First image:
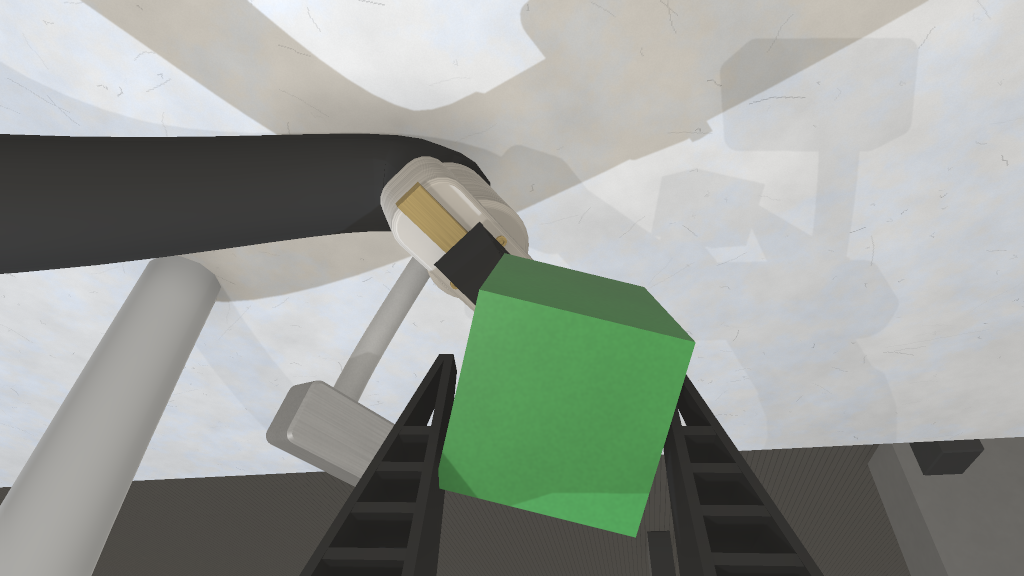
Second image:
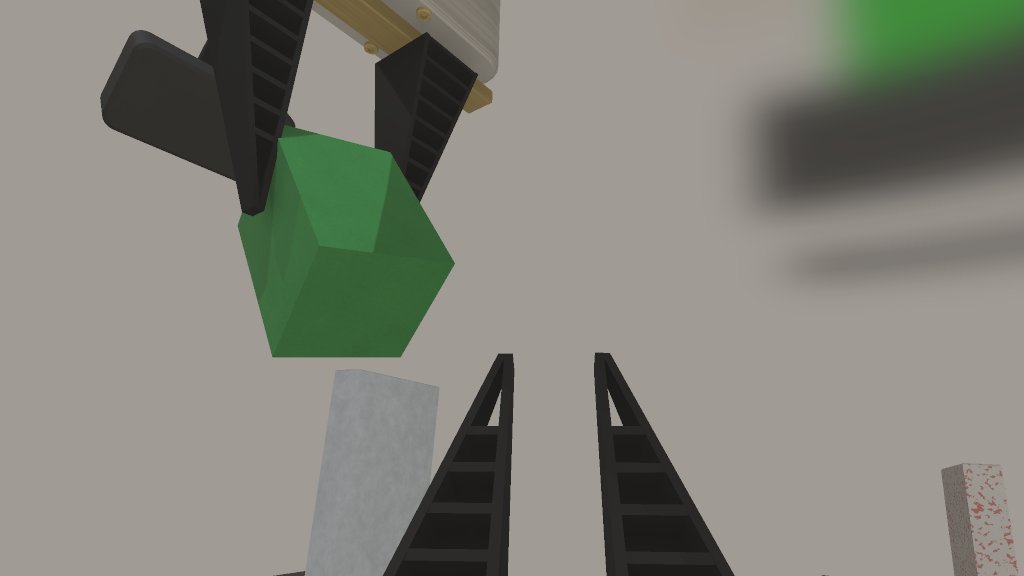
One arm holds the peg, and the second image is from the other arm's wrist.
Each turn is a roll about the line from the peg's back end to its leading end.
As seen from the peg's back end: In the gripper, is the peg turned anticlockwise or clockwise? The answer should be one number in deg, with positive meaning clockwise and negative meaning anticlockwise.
15
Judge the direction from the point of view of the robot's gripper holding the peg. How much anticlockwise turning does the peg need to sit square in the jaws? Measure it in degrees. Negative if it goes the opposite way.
15
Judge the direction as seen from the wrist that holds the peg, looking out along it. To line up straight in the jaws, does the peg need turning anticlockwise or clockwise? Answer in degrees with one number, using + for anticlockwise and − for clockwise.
15
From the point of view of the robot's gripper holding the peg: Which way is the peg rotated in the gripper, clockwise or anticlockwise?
Clockwise
